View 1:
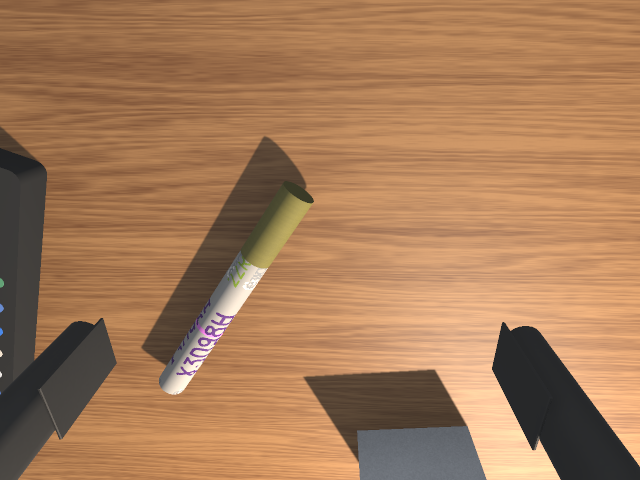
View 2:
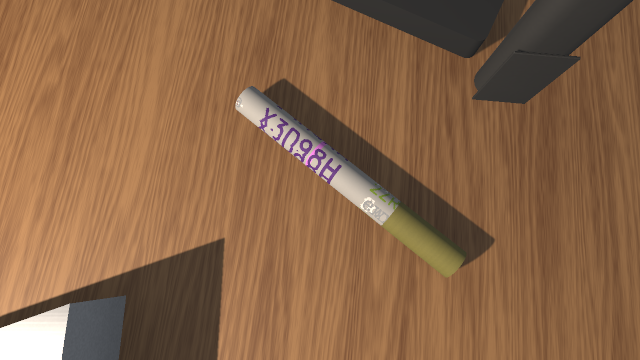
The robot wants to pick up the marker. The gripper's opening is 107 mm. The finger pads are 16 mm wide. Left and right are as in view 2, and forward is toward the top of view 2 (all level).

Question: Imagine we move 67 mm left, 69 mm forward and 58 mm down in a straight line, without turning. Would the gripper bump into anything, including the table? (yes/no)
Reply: no
